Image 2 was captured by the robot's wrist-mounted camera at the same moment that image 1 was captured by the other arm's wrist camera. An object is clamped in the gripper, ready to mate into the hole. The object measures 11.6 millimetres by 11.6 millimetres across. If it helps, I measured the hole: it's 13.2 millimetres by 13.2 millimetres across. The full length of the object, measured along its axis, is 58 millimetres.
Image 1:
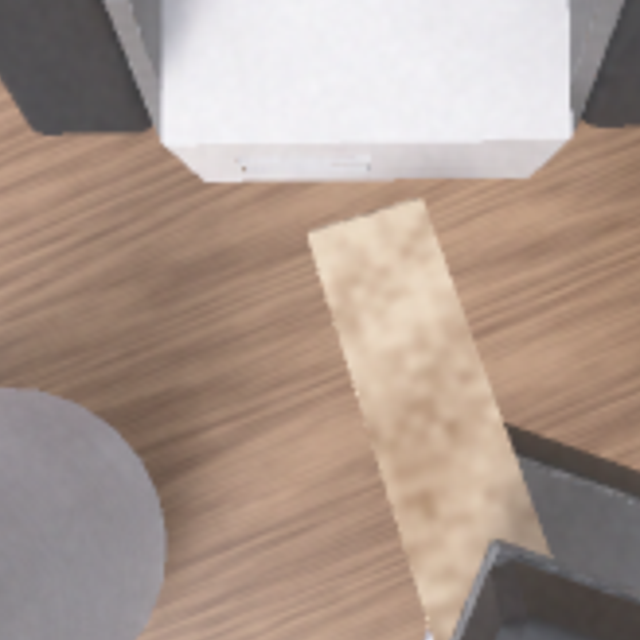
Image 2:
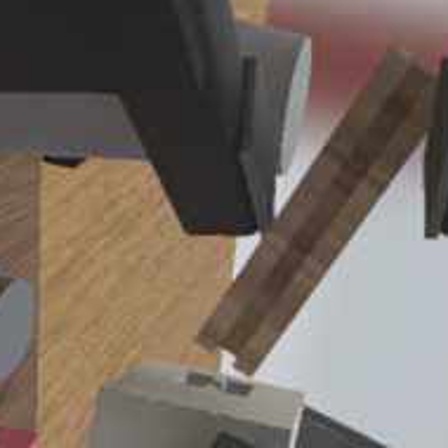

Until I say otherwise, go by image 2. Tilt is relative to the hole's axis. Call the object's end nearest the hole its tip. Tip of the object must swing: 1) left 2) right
2

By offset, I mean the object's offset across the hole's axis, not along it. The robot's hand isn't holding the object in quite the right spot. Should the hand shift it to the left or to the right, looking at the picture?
It should shift it to the left.

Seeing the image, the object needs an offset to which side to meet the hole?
The left

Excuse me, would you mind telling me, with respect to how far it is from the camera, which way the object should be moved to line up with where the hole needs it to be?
Farther from the camera

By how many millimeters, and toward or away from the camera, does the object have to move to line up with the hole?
7 mm away from the camera.

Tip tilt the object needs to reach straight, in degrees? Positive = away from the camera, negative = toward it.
-20°

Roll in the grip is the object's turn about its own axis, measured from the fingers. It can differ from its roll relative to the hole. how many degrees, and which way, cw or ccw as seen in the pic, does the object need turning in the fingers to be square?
6° ccw

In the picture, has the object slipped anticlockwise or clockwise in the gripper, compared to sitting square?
clockwise

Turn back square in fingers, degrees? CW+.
-6°
